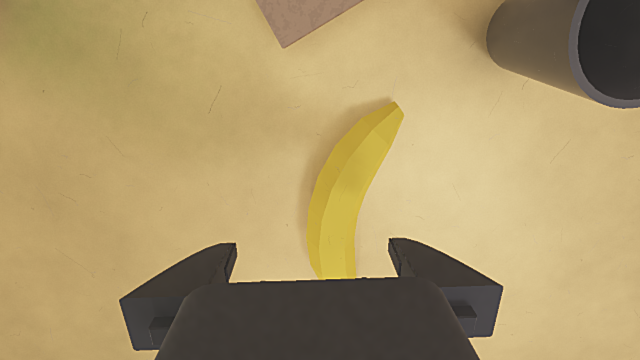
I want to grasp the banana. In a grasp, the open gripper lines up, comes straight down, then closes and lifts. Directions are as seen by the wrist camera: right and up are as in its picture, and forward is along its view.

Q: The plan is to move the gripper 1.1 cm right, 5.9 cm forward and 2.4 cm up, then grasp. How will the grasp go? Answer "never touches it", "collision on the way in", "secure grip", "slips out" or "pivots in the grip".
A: secure grip

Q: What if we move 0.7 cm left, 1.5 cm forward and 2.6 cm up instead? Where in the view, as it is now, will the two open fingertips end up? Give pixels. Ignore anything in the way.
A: (230, 195) and (369, 192)

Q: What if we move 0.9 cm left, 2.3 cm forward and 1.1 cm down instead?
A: (231, 260) and (364, 256)

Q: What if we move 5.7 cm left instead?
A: (124, 249) and (277, 244)

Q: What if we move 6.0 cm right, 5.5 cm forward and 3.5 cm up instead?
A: (346, 180) and (459, 177)
